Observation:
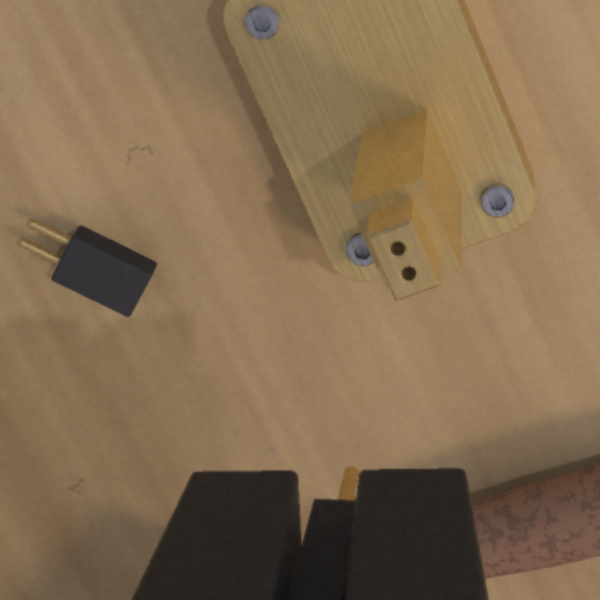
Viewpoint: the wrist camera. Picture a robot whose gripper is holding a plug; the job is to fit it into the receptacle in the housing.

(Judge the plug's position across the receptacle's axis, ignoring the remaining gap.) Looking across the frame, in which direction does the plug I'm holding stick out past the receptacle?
To the left.
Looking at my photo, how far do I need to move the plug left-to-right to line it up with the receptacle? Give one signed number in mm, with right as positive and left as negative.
+3 mm
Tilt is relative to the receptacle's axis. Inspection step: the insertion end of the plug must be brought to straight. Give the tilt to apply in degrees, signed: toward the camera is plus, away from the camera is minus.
-8°
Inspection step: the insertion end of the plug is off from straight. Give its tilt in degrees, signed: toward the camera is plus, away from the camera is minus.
8°
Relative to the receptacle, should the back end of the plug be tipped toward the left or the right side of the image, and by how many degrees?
Toward the right side, 4 degrees
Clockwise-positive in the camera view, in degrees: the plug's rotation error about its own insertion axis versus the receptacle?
20°
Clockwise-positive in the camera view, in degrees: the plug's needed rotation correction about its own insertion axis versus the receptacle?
-20°
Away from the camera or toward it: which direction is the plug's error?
Away from the camera.
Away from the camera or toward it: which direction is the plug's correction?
Toward the camera.
